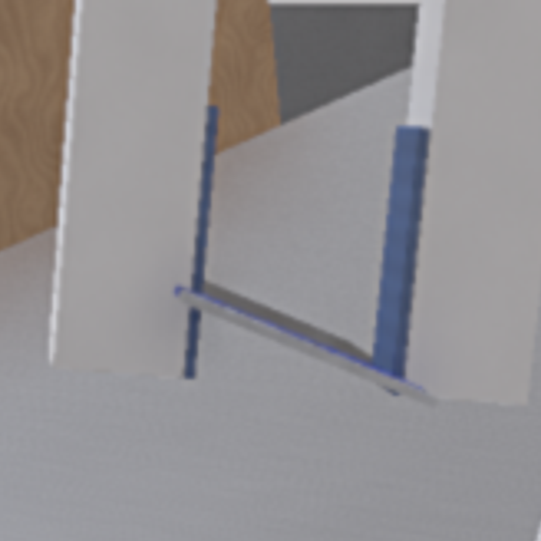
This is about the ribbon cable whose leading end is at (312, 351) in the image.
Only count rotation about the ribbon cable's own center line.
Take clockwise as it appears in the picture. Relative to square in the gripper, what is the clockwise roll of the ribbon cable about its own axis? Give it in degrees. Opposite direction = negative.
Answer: 18
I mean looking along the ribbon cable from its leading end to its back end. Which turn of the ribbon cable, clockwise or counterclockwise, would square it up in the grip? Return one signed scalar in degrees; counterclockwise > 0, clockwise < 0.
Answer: 18
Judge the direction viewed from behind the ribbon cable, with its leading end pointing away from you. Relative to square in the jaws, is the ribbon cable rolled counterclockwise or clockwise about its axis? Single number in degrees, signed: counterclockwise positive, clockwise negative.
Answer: 18
